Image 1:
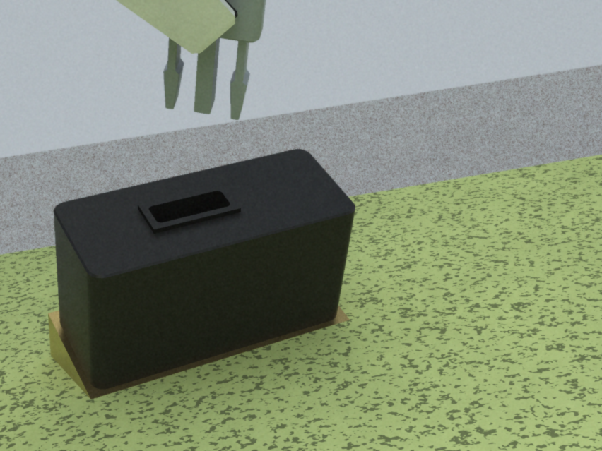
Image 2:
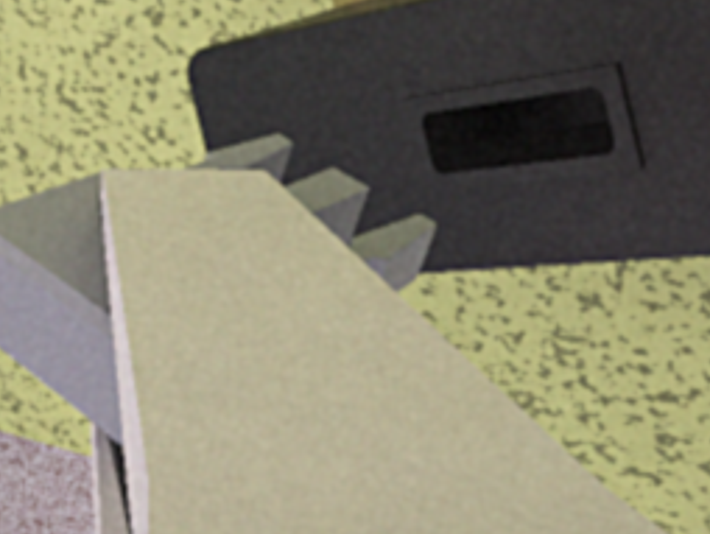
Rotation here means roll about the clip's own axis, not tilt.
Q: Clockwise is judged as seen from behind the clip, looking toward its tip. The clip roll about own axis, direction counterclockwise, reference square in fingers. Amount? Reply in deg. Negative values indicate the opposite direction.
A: -12
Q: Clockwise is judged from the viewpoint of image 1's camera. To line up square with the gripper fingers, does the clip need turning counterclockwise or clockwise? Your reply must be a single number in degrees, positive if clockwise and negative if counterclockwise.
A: -12
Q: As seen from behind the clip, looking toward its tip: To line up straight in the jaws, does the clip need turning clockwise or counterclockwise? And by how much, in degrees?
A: Counterclockwise, 12°
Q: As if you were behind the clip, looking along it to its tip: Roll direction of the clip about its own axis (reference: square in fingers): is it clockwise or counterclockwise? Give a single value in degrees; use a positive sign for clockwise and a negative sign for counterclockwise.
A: 12
